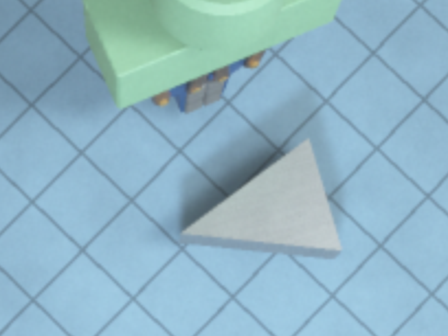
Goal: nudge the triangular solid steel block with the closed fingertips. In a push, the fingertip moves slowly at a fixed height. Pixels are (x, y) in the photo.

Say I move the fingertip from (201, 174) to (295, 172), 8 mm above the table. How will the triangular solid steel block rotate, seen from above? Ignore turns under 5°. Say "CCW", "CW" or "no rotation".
CW
